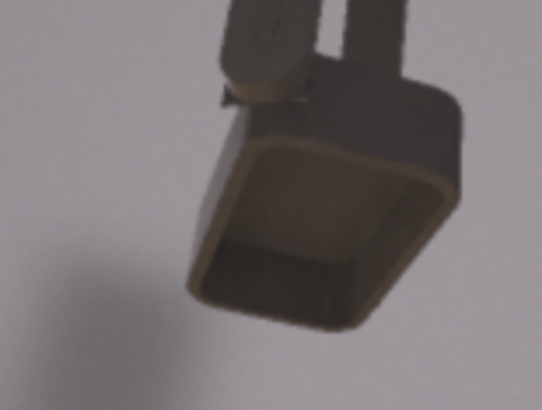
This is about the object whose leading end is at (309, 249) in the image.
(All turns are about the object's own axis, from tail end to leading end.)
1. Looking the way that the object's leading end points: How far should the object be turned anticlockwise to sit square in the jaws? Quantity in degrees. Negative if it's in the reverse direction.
-29.3
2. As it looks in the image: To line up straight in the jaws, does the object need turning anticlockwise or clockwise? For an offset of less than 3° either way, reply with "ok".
Anticlockwise
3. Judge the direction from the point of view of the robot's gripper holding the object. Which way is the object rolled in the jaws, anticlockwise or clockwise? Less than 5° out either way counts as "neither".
Anticlockwise
